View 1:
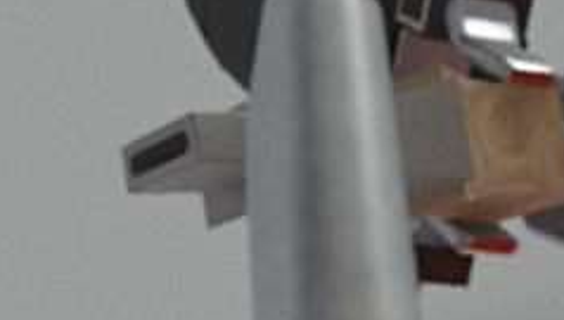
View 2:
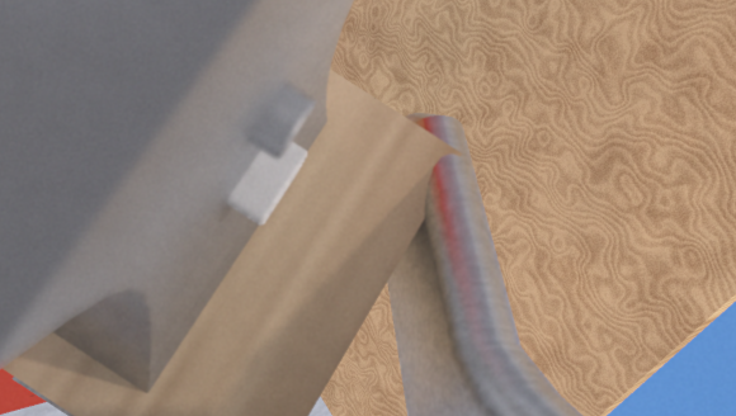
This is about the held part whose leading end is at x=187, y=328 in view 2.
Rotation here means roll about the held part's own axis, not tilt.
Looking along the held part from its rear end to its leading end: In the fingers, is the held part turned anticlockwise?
no
